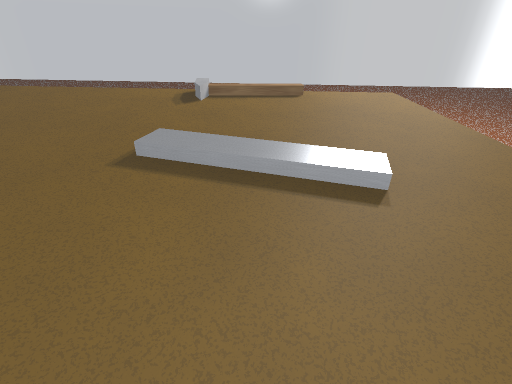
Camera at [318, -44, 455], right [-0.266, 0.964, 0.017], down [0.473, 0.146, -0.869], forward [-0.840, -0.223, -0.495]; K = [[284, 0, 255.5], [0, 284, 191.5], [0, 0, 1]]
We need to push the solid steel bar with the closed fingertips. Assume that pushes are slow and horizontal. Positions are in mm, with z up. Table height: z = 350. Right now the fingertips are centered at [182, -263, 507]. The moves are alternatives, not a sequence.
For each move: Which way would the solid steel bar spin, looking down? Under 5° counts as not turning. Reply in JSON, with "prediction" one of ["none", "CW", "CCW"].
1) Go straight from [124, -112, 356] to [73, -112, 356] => {"prediction": "CW"}
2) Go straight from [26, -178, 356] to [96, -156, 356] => {"prediction": "CCW"}
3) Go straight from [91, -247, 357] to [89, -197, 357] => {"prediction": "none"}
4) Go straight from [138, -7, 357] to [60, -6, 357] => {"prediction": "CCW"}
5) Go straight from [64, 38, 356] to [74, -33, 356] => {"prediction": "none"}
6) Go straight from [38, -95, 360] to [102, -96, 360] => {"prediction": "CW"}
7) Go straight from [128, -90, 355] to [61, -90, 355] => {"prediction": "CCW"}
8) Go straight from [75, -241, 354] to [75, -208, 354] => {"prediction": "none"}
